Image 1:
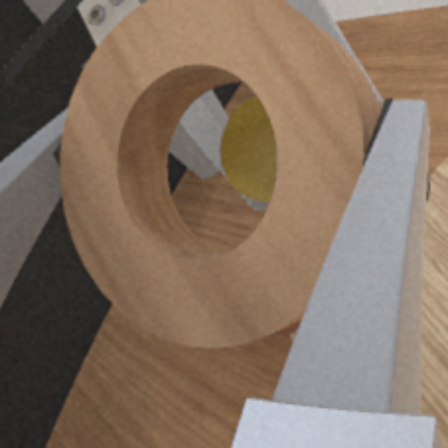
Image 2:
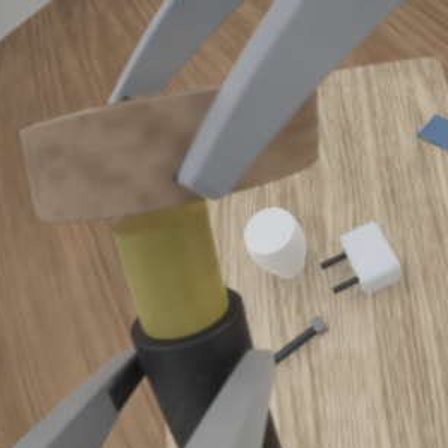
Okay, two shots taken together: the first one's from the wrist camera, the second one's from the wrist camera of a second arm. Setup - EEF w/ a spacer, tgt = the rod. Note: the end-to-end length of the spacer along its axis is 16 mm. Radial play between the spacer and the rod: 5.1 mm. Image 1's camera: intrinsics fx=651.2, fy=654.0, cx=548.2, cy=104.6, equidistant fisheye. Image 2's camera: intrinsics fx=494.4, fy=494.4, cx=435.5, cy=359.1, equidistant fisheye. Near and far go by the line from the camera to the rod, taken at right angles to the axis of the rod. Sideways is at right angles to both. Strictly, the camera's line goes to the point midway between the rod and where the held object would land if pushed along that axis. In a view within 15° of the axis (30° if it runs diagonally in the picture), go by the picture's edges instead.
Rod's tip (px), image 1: (266, 147)
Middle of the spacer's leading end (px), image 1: (236, 167)
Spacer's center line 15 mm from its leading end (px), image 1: (195, 162)
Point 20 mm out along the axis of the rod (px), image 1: (217, 130)
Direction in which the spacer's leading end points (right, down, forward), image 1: [0.00, 0.14, 0.99]
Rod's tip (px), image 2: (159, 214)
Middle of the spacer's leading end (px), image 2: (176, 172)
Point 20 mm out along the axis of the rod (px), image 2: (140, 120)
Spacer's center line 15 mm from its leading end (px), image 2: (168, 99)
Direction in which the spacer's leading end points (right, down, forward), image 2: [-0.03, 0.83, 0.56]
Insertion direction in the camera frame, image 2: [0.00, 0.80, 0.59]
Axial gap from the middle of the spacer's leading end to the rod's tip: 7.7 mm
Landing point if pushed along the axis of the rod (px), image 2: (183, 208)
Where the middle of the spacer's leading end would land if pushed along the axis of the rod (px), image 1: (254, 171)
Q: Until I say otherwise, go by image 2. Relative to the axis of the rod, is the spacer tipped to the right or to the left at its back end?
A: Right
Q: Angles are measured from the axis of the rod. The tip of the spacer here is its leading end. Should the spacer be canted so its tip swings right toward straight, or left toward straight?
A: Right
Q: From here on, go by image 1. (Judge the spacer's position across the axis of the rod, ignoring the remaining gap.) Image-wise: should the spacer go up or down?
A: Up
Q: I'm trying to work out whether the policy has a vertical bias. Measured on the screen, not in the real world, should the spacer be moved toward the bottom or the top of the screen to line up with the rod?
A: Top
